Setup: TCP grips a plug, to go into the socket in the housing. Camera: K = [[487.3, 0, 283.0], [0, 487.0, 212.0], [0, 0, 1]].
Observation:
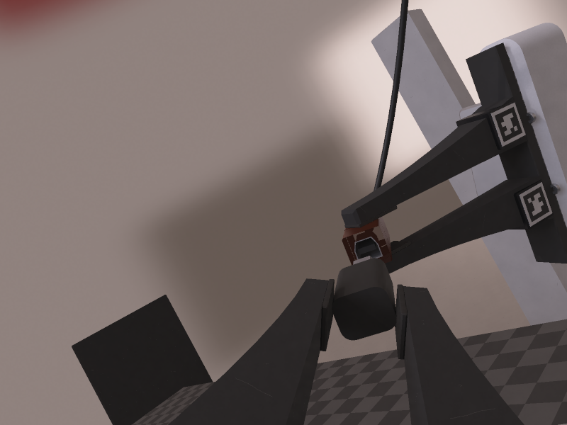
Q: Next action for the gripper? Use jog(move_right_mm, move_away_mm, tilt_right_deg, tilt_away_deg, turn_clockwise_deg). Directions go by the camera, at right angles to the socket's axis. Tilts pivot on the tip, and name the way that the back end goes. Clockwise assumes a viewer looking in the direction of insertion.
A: jog(0.0, 0.0, 0, 0, 0)
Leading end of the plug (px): (365, 268)
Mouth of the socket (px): (367, 249)
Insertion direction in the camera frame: [0.18, -0.20, 0.96]
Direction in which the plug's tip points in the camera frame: [0.18, -0.19, 0.97]
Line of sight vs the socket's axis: 16°
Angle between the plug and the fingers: 0°
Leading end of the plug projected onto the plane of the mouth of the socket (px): (366, 249)
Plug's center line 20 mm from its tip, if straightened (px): (364, 290)
